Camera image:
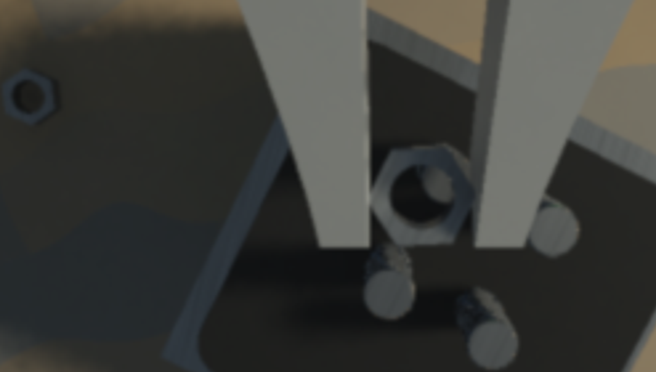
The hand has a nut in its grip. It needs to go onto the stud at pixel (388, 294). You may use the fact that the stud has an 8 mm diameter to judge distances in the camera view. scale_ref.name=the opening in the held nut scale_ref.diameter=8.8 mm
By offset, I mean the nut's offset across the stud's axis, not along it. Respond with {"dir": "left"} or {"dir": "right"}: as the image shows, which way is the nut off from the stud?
{"dir": "right"}
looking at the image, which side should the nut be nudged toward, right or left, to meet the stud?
left
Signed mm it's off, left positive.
-4 mm
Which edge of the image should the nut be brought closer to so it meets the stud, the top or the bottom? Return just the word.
bottom
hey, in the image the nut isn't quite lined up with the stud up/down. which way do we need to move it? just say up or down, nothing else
down
